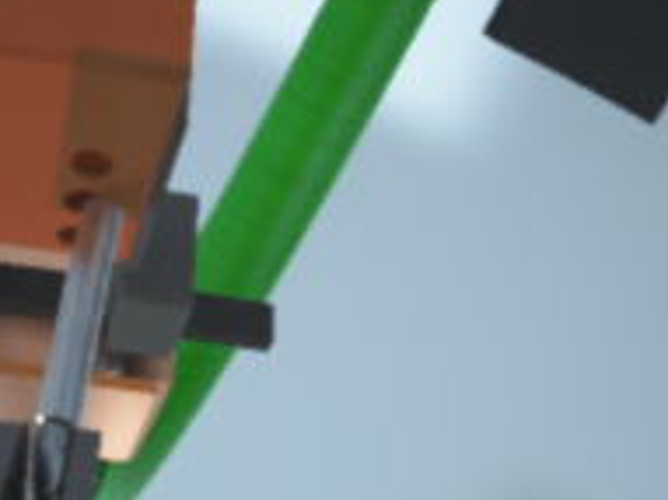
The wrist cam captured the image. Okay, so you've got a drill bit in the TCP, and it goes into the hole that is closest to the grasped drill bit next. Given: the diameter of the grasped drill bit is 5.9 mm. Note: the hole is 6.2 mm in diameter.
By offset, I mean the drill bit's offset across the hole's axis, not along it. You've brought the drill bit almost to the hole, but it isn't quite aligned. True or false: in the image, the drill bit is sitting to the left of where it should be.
False
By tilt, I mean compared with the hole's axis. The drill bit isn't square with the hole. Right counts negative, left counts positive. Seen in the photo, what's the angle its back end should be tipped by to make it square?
-4°
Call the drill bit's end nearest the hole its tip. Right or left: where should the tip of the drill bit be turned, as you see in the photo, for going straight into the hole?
left
